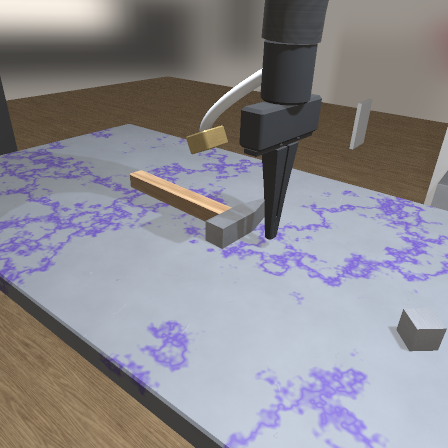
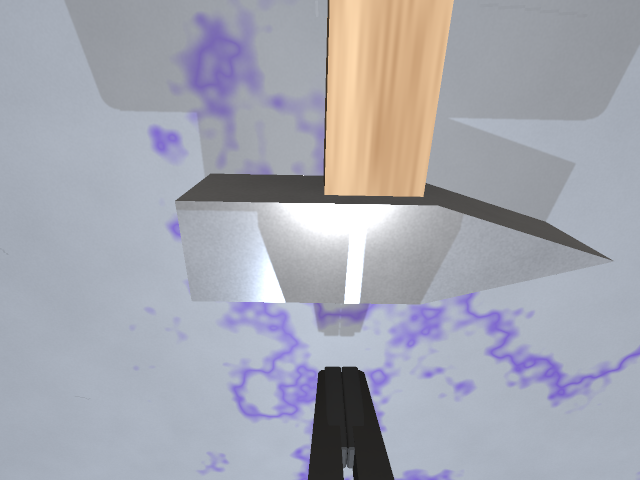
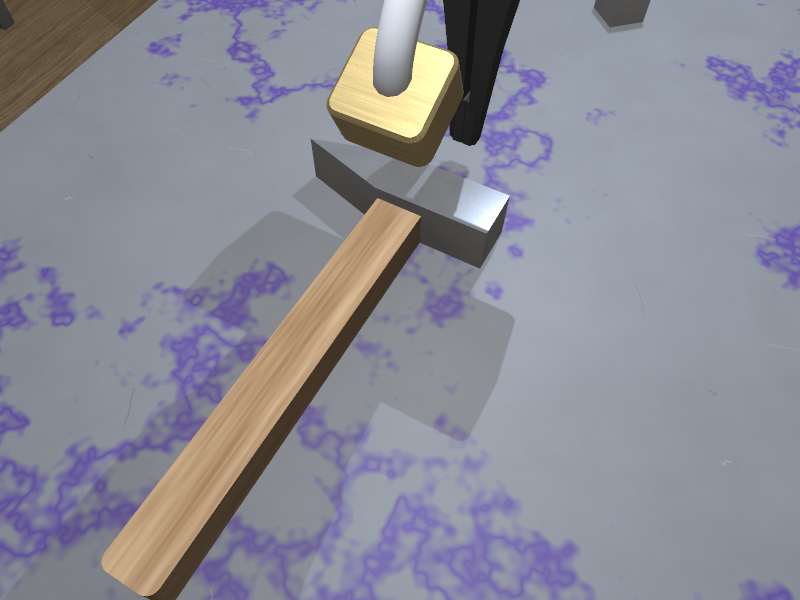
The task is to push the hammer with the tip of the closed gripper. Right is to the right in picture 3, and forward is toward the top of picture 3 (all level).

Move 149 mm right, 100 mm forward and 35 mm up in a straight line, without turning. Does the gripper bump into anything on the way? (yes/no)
no
